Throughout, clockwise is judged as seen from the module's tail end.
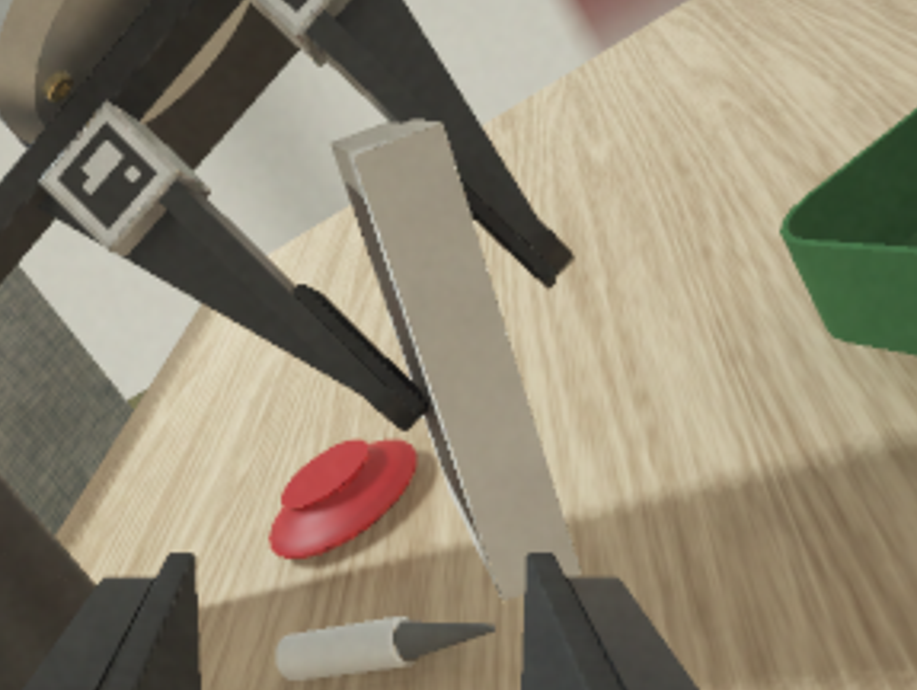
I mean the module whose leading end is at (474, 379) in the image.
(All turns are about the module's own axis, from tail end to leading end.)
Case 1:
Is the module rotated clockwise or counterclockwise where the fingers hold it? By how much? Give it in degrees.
28° counterclockwise
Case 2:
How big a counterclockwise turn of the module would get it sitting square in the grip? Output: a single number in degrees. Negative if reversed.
-28
